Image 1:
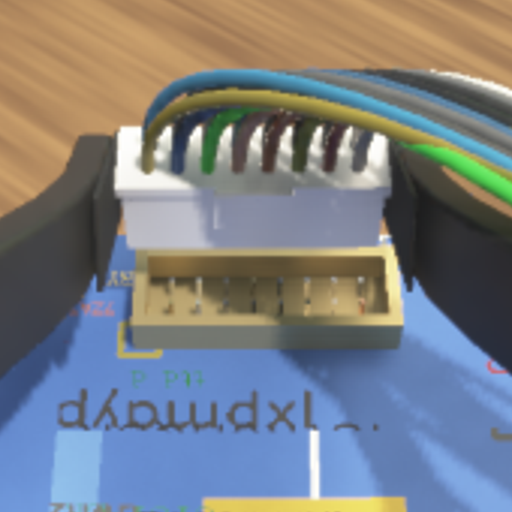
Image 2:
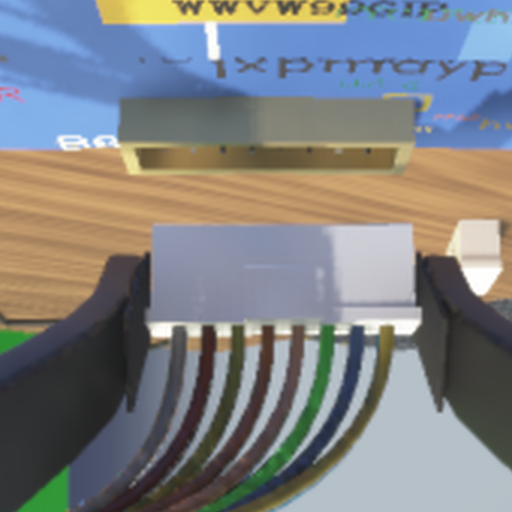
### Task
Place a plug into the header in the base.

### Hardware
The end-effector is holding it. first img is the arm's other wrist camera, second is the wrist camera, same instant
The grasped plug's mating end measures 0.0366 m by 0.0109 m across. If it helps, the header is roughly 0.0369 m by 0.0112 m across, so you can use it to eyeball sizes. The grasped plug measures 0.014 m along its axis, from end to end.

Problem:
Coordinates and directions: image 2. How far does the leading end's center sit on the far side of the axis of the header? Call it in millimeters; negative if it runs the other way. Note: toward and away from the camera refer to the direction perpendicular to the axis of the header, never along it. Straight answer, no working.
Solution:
4.7
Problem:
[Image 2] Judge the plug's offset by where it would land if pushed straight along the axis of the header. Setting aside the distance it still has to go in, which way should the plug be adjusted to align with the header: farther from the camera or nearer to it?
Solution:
Nearer
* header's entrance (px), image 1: [267, 284]
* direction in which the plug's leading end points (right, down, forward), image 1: [0.01, 0.66, 0.76]
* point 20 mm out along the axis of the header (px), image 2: [266, 296]
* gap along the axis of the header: 9.7 mm
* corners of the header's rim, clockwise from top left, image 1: [147, 255], [384, 255], [390, 314], [144, 314]
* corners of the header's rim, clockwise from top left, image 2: [133, 147], [399, 147], [391, 170], [141, 170]
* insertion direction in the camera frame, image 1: [0.00, 0.66, 0.75]
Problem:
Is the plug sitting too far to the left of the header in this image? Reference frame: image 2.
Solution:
No
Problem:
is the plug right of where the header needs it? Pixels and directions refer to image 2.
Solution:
yes
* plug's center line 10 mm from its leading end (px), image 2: [282, 300]
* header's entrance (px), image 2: [266, 158]
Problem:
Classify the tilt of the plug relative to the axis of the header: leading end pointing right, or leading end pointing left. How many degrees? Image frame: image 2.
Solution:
0 degrees
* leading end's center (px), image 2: [282, 232]
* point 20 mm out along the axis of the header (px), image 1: [270, 200]
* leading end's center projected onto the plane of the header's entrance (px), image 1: [251, 260]
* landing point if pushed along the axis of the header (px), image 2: [281, 168]
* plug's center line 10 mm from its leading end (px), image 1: [252, 176]
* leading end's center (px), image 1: [252, 220]
